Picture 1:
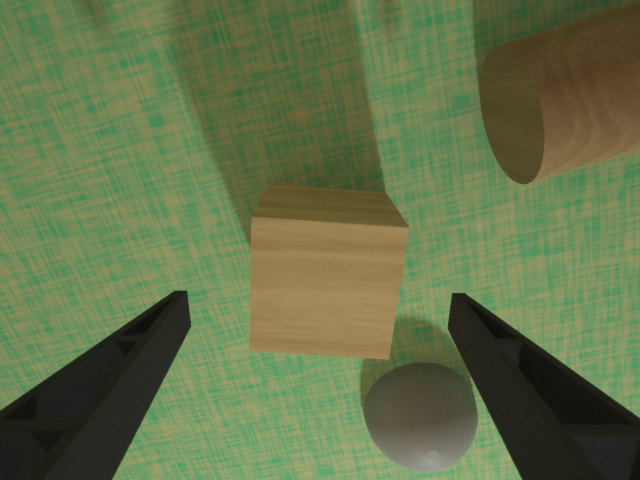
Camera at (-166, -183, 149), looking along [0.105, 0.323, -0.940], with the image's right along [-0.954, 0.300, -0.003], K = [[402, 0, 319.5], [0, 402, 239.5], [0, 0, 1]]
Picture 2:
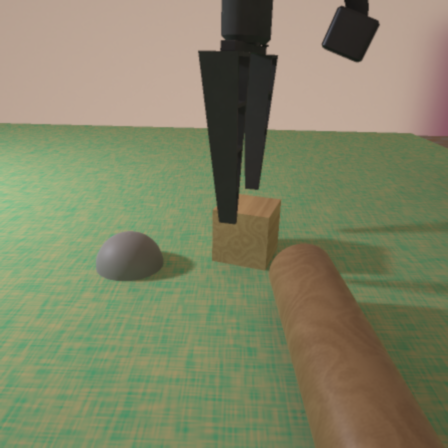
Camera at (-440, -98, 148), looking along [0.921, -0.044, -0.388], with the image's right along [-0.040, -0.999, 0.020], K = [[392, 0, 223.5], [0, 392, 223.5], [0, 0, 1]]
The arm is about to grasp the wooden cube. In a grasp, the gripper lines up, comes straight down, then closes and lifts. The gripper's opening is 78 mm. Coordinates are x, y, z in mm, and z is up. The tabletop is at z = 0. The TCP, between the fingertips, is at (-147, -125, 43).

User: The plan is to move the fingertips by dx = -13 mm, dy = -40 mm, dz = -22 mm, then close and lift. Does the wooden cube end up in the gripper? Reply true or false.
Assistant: false

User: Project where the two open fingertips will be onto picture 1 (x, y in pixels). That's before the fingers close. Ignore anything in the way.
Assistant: (195, 155) and (443, 157)

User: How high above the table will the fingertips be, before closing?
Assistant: 21 mm

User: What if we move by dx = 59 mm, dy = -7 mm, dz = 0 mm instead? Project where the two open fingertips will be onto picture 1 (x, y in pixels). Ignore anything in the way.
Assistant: (4, 339) and (256, 341)

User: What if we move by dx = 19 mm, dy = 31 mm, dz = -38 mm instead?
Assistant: (205, 337) and (391, 339)

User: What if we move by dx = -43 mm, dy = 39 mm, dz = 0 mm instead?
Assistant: (363, 376) and (607, 378)

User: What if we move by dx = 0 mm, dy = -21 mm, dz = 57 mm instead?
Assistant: (12, 382) and (537, 387)

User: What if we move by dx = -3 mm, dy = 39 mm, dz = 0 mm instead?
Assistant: (245, 405) and (481, 407)

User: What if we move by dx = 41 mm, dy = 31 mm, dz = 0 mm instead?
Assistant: (115, 418) and (348, 420)

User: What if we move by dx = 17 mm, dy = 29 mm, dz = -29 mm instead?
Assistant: (203, 344) and (400, 346)
